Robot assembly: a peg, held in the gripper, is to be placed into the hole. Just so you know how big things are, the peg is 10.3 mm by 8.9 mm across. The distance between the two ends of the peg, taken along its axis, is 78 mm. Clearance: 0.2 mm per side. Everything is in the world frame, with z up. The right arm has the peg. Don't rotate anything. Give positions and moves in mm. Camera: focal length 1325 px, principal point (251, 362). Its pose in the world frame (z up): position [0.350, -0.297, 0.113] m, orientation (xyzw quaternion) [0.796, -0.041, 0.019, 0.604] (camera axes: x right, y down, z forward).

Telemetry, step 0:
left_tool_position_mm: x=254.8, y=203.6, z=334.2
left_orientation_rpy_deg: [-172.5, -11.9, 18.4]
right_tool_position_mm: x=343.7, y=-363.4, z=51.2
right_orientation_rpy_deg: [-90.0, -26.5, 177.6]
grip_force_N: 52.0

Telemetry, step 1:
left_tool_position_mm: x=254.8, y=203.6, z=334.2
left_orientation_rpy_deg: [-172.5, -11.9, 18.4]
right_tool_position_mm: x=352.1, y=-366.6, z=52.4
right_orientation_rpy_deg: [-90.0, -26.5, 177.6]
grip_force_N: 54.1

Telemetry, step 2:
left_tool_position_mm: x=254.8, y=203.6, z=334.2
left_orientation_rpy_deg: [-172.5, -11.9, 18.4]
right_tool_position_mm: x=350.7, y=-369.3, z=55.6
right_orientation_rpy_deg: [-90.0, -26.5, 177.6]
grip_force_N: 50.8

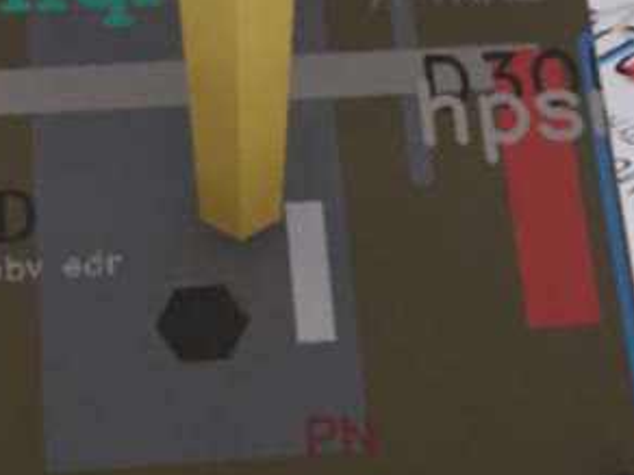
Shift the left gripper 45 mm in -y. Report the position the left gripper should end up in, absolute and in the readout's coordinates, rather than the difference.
x=254.8, y=158.6, z=334.2
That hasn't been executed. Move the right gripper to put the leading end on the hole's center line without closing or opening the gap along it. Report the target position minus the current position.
x=-5.3, y=0.5, z=13.6
